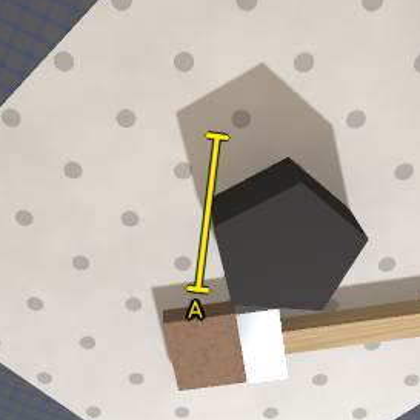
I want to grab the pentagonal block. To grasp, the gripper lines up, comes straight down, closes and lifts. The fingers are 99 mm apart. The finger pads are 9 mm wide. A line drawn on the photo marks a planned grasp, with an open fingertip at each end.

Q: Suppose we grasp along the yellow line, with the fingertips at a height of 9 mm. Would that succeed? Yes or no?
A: No
